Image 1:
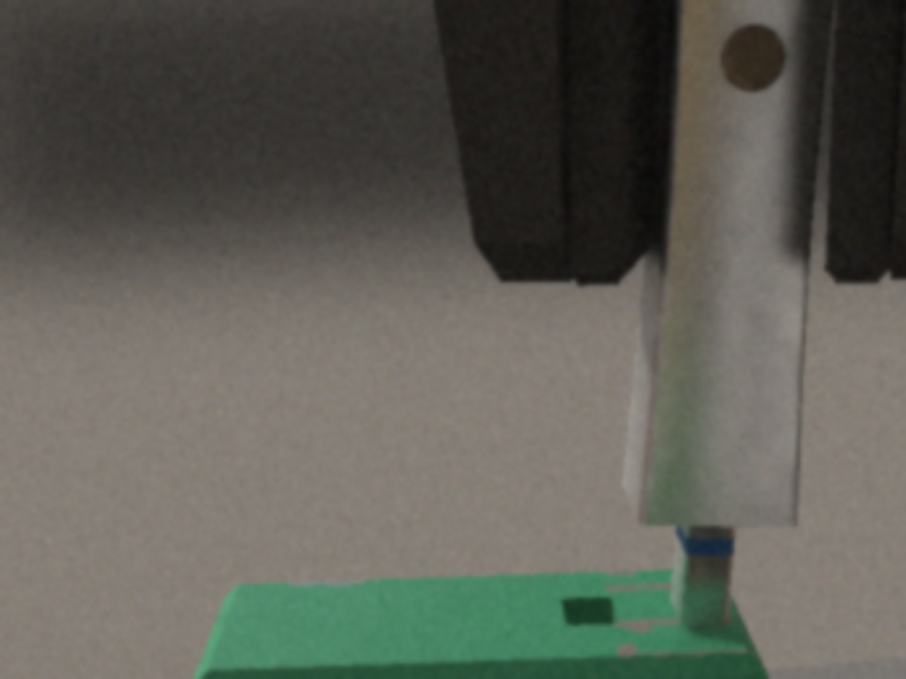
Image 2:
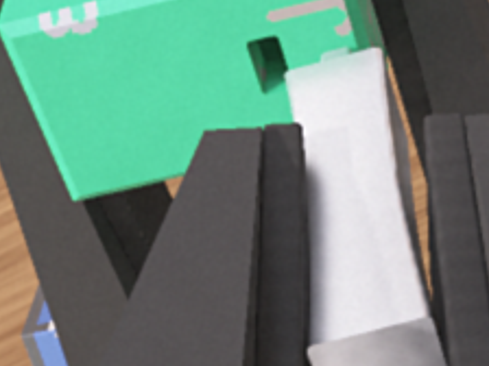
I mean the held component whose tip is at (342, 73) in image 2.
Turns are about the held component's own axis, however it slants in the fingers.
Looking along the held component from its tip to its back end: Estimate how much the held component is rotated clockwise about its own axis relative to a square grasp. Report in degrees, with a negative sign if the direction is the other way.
12
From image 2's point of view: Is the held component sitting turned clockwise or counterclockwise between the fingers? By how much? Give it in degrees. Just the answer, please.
12° counterclockwise
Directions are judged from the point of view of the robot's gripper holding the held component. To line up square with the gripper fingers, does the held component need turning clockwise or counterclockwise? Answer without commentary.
Clockwise
